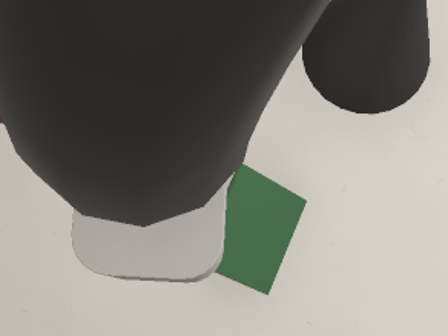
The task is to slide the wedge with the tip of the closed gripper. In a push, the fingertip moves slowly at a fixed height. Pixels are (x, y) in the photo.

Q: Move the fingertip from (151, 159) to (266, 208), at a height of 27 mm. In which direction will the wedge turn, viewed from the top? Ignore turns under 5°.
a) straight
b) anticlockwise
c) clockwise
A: c

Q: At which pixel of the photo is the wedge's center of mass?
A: (243, 226)

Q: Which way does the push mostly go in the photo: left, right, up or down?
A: right
